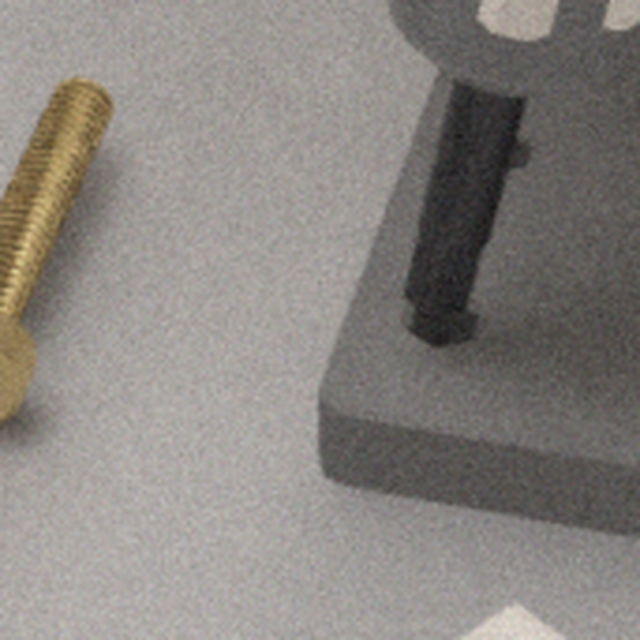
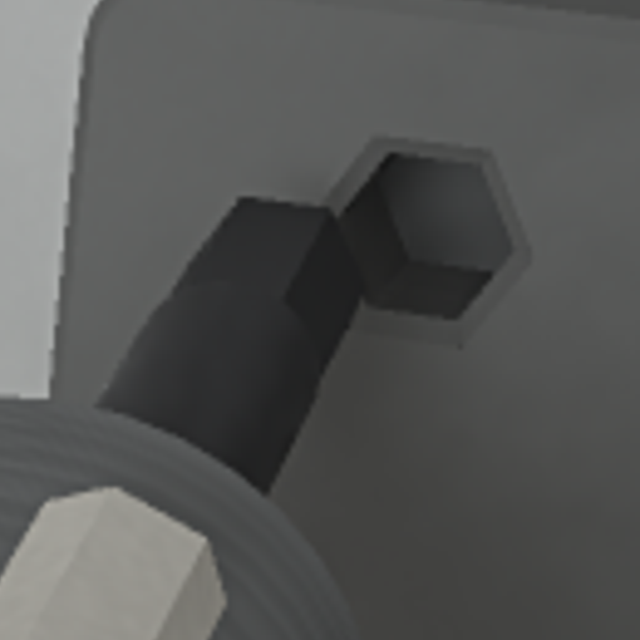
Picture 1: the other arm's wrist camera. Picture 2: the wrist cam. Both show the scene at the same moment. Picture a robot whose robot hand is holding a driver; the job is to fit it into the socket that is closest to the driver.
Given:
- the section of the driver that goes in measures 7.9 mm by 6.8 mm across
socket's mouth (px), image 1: (443,316)
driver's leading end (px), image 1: (437,297)
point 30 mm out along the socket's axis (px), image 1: (450,104)
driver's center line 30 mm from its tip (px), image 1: (492,79)
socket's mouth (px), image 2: (418,242)
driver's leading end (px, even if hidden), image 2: (280,270)
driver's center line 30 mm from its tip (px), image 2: (101,594)
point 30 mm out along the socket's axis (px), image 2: (242,437)
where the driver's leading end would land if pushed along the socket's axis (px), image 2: (319,230)
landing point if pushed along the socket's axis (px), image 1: (435,344)
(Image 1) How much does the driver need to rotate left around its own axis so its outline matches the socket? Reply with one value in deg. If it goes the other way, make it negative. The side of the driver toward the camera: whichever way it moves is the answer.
-1
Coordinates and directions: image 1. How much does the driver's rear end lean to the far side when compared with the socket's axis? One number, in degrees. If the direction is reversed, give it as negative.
1
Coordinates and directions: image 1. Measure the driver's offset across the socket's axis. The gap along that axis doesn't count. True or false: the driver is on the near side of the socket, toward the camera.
True
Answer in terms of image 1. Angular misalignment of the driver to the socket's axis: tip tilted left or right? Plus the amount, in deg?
left, 9°
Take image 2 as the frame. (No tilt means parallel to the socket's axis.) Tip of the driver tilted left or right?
Left
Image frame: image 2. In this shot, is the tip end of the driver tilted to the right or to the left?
It's tilted to the left.
